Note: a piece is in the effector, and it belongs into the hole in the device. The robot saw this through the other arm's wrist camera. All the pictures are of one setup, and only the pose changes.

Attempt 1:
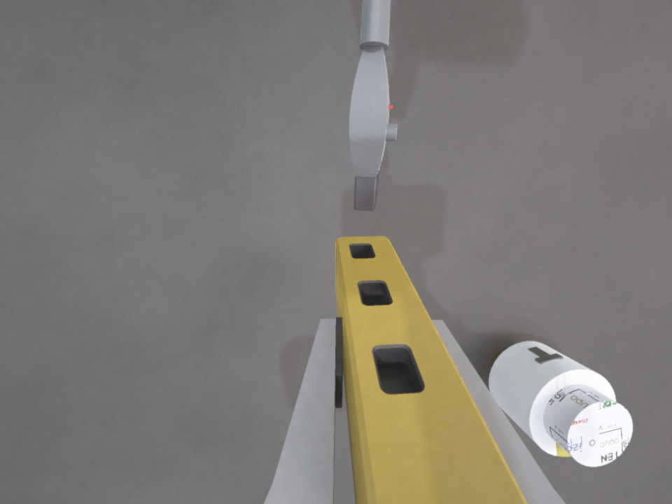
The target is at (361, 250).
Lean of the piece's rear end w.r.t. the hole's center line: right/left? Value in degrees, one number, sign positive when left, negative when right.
0

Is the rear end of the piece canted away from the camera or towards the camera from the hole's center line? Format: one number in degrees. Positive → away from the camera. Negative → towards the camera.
0
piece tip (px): (365, 205)
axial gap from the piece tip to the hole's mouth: 18.2 mm

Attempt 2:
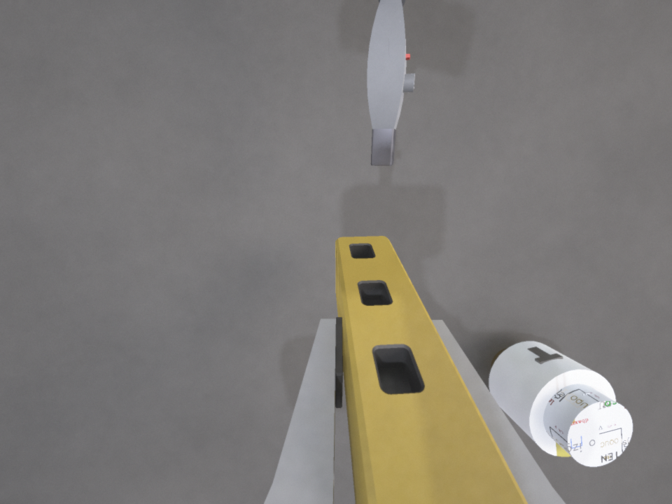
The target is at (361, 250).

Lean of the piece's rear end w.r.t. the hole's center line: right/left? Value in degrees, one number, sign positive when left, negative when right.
1

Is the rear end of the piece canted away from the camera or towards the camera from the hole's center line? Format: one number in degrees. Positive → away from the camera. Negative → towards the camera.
7
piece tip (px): (382, 164)
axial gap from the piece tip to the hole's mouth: 30.1 mm

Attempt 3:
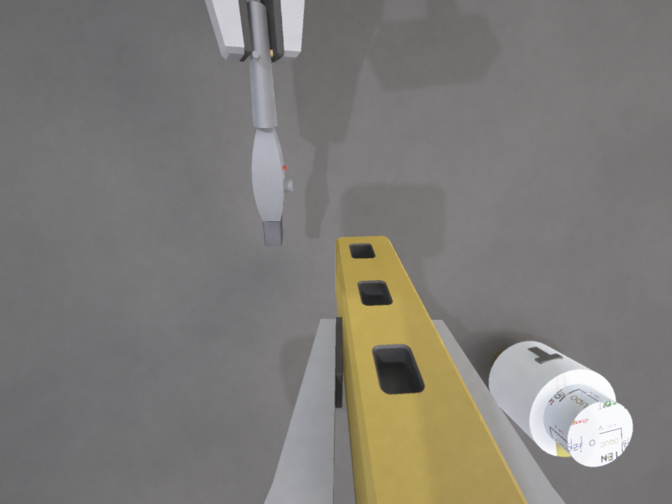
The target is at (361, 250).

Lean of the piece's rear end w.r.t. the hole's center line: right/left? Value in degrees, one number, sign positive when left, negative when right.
-3

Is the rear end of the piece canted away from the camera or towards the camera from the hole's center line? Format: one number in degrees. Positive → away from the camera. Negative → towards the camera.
-3
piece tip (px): (274, 240)
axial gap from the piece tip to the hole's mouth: 0.5 mm

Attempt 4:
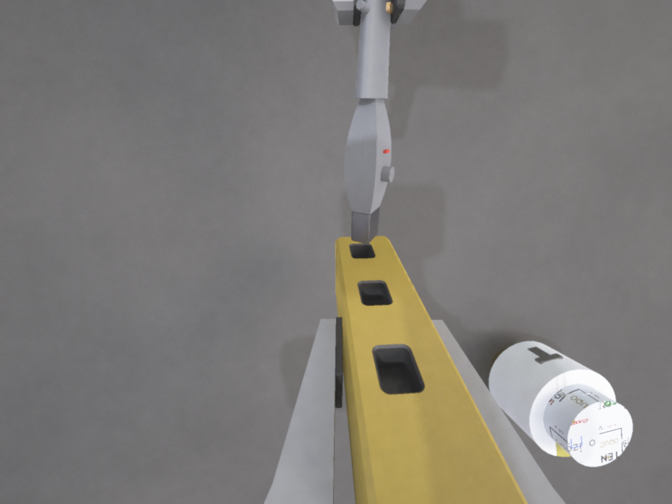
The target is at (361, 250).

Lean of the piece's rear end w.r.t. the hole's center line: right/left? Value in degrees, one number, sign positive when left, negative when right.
0

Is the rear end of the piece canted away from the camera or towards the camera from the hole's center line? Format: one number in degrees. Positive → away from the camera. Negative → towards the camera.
0
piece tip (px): (364, 237)
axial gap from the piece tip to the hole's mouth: 7.2 mm

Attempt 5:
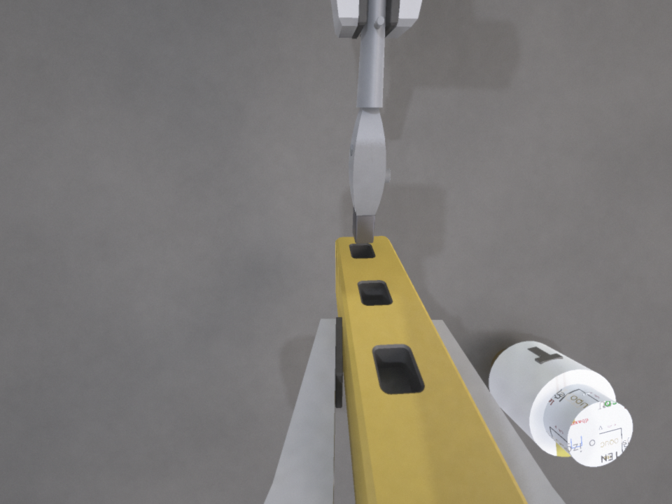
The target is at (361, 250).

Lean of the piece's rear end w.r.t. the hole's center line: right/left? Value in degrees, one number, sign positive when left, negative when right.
0

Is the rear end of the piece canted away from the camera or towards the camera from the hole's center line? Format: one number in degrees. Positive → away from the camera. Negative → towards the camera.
0
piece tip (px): (362, 237)
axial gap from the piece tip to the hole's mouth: 5.2 mm

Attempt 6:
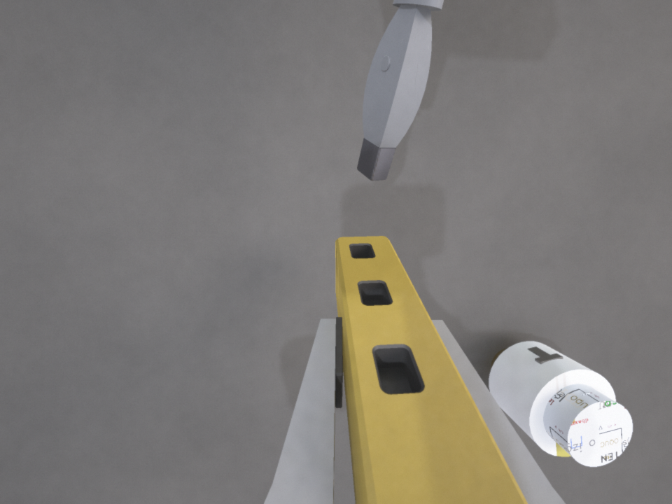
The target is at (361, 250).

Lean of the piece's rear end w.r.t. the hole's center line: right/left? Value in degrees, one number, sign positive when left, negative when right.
-11

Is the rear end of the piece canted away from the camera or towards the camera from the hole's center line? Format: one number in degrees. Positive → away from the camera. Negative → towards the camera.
-9
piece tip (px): (371, 174)
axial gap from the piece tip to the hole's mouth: 26.8 mm

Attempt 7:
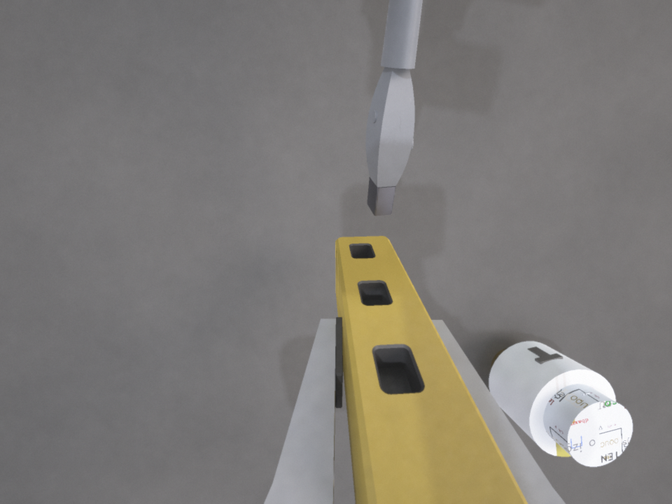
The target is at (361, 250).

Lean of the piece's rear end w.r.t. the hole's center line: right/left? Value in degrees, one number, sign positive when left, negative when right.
-2

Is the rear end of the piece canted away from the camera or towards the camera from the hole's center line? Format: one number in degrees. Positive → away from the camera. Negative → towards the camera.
-9
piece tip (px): (378, 208)
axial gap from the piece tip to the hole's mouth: 14.8 mm
